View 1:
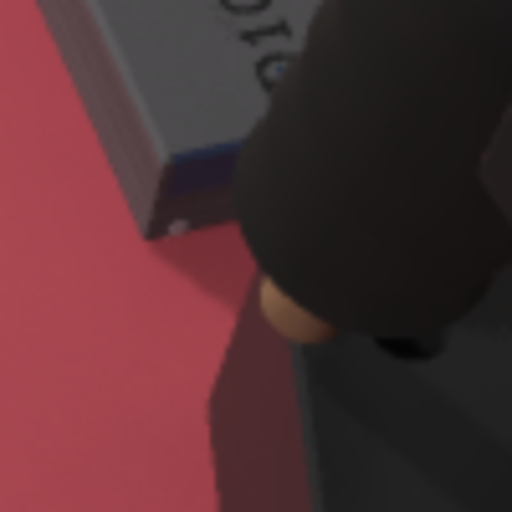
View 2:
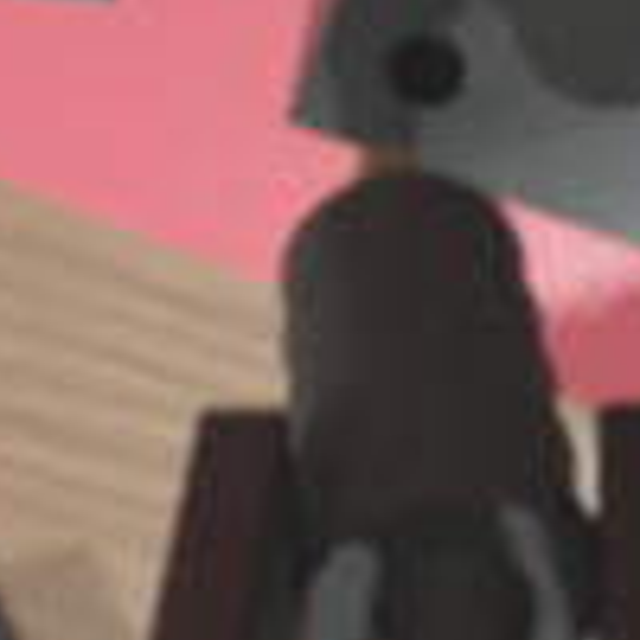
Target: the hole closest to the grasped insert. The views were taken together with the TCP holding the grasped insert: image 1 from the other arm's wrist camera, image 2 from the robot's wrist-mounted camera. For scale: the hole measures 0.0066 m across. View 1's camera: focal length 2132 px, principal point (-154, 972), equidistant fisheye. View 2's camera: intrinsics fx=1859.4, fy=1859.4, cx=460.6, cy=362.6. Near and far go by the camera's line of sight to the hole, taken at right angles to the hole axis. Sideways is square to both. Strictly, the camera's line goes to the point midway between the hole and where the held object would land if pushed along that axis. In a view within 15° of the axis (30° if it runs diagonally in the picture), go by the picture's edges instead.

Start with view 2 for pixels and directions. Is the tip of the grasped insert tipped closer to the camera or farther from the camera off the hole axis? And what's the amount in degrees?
2° farther

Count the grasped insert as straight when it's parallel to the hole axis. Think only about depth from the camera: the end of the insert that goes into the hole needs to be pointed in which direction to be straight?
Toward the camera

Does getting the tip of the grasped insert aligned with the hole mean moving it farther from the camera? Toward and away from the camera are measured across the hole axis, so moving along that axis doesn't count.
no

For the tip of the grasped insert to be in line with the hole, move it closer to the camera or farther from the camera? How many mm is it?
8.3 mm closer

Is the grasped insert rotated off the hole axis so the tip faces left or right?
left

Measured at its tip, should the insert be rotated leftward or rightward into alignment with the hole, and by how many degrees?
Rightward, 7°
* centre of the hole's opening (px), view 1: (408, 322)
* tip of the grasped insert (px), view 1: (303, 303)
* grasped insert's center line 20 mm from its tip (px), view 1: (392, 178)
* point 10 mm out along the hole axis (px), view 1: (444, 252)
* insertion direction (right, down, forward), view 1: [-0.01, 0.21, 0.98]
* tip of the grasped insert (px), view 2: (388, 178)
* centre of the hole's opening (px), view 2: (426, 71)
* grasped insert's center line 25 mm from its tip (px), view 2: (414, 352)
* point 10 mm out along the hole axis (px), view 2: (421, 133)
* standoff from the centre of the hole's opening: 2.8 mm
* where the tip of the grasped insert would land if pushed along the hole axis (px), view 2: (390, 161)
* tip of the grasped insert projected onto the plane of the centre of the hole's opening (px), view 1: (295, 322)

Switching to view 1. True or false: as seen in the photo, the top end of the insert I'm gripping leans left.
False

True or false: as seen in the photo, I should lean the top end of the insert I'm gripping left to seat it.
True
